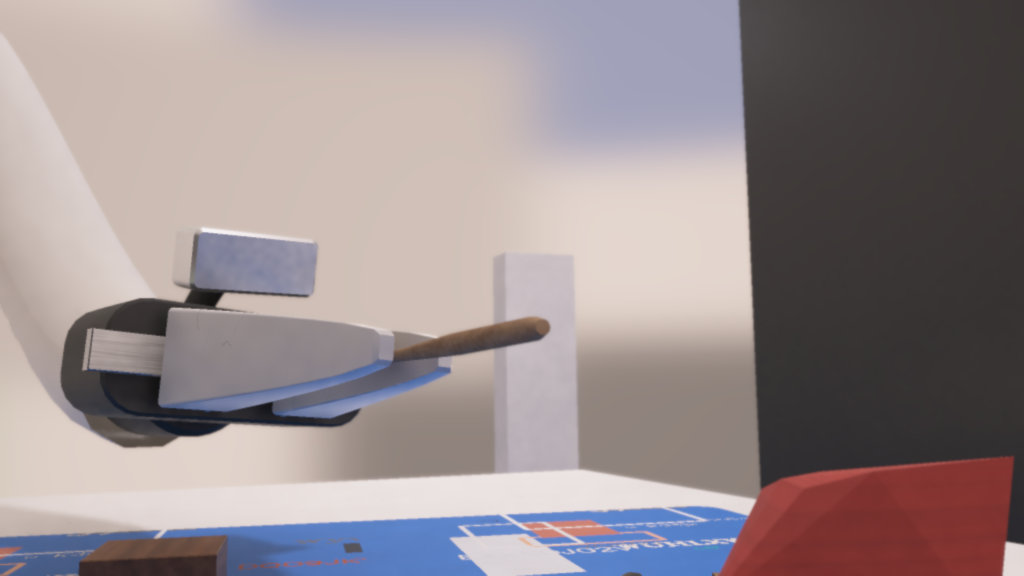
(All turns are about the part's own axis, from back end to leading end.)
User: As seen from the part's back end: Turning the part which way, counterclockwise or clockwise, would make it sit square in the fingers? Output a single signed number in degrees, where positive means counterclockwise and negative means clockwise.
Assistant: 11
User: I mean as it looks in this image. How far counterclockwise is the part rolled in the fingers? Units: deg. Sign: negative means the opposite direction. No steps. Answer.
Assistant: 11
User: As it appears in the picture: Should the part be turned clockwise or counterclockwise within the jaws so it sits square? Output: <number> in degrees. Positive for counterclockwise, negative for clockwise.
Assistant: -11
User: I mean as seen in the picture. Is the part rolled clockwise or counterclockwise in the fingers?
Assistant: Counterclockwise
